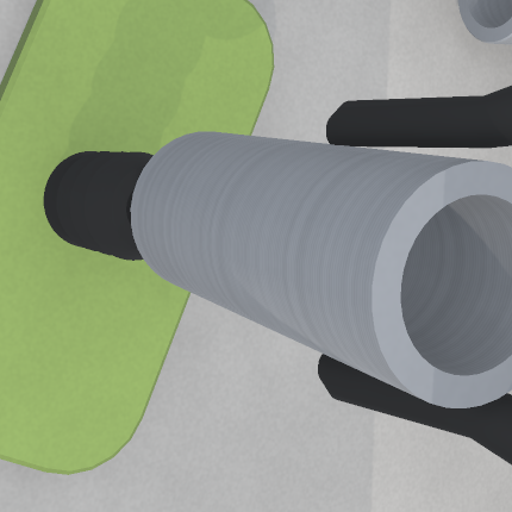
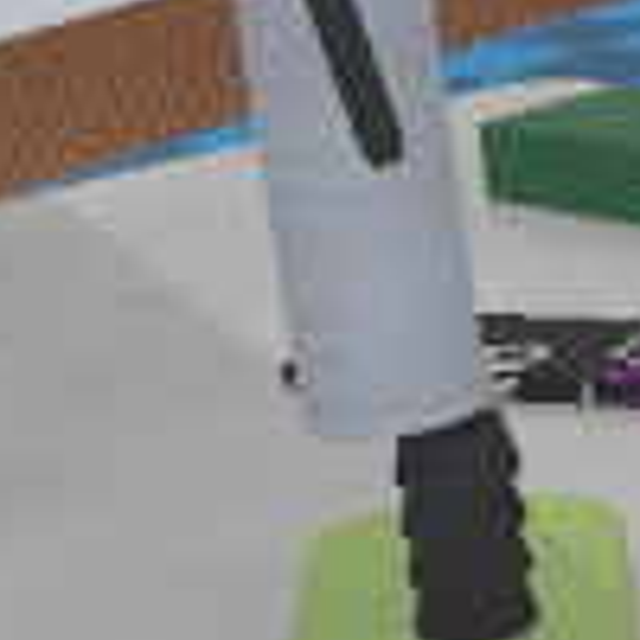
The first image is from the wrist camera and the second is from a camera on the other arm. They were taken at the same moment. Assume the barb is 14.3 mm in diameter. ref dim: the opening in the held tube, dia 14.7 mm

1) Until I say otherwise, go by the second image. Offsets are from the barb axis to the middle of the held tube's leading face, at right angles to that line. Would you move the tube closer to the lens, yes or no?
No
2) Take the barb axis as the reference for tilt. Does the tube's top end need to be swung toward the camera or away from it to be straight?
The top end needs to be swung toward the camera.
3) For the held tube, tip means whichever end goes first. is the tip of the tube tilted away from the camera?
no
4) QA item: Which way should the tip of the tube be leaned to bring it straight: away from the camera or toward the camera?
The tip should be leaned 3° away from the camera.
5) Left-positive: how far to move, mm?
-5.7 mm
